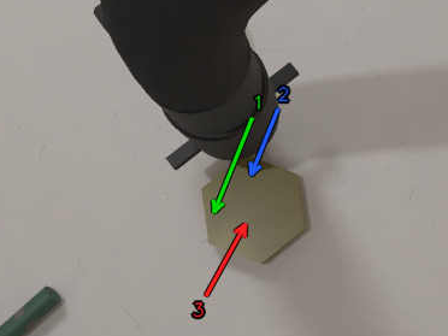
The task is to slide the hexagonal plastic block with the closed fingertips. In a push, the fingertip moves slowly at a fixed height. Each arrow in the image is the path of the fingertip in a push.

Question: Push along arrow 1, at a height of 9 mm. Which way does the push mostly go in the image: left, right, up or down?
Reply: down

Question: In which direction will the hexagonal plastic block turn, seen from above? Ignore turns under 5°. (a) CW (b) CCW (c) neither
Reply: b
